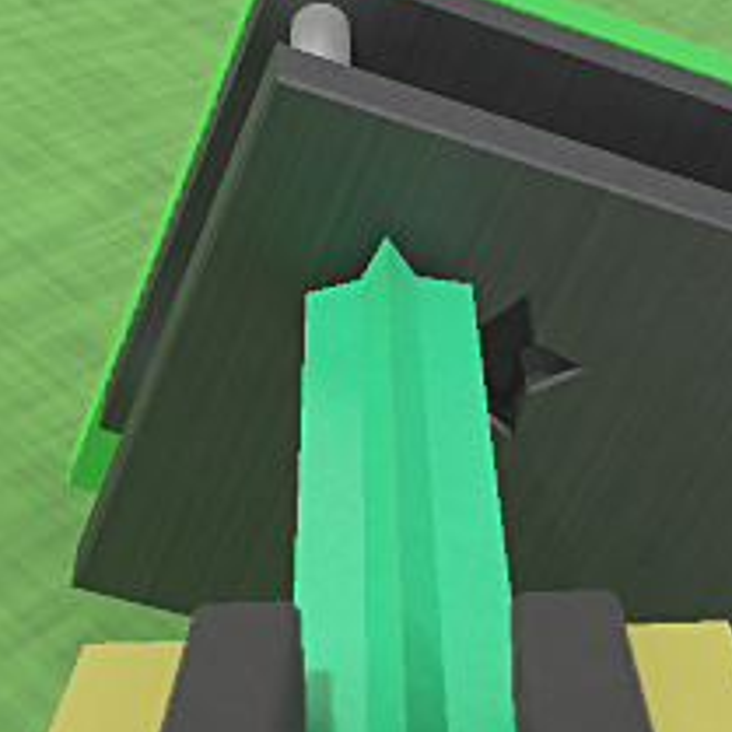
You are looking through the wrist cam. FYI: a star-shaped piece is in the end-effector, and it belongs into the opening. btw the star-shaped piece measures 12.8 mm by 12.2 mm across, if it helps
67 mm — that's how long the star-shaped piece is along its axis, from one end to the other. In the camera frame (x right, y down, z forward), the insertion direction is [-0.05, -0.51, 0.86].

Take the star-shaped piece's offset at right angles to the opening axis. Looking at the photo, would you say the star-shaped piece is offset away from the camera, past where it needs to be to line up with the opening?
No
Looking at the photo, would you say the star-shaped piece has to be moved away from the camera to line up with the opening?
Yes
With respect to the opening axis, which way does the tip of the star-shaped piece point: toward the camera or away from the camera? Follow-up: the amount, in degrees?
4.0° away
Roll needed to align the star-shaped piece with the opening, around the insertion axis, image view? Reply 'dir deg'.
cw 24.1
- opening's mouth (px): (491, 367)
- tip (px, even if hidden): (390, 308)
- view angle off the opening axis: 36.9°
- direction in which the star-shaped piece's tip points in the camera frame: [-0.04, -0.45, 0.89]
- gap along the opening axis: 1.7 mm
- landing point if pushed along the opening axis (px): (389, 296)
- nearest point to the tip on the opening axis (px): (493, 380)
